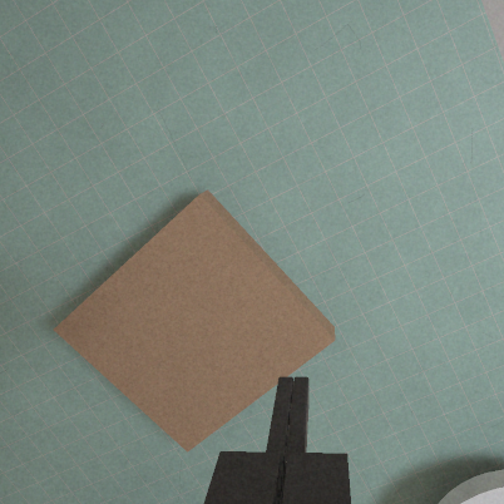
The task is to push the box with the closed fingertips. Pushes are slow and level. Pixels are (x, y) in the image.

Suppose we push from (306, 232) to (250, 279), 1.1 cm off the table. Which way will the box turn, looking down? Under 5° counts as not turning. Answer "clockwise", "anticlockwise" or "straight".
straight
